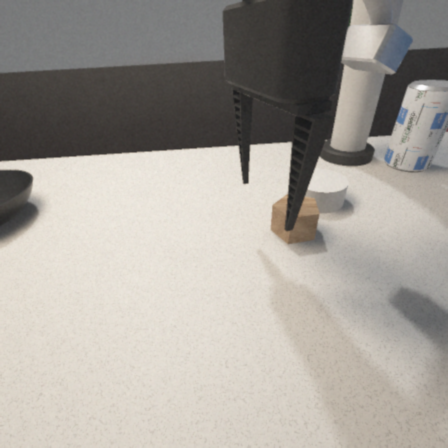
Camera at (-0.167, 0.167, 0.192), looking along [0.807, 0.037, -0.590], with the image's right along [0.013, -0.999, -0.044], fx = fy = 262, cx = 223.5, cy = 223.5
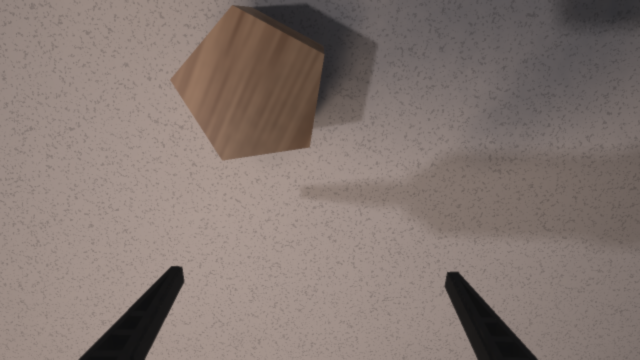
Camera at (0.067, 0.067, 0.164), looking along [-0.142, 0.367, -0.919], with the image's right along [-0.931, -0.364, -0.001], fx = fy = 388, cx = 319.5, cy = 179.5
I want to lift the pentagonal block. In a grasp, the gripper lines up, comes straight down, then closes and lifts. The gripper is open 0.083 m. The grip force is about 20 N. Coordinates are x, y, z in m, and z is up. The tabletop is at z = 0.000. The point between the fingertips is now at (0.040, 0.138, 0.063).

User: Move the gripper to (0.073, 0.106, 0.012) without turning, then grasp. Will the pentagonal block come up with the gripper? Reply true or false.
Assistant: true

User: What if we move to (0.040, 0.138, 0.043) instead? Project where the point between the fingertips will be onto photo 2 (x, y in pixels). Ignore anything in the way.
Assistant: (317, 242)

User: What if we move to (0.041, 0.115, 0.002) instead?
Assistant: (335, 149)

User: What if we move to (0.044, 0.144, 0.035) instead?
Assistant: (302, 238)

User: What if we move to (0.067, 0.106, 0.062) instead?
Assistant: (266, 157)
